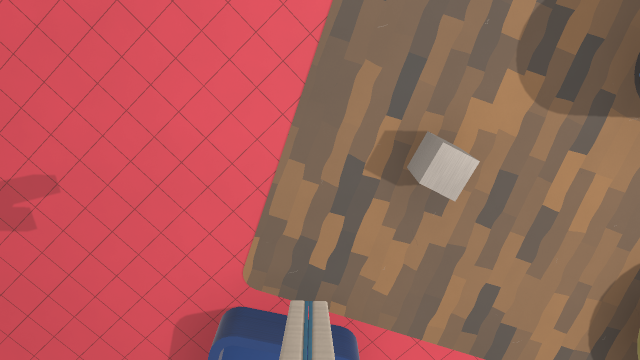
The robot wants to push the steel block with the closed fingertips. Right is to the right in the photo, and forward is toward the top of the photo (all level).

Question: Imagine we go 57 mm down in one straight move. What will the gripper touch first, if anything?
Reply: Nothing
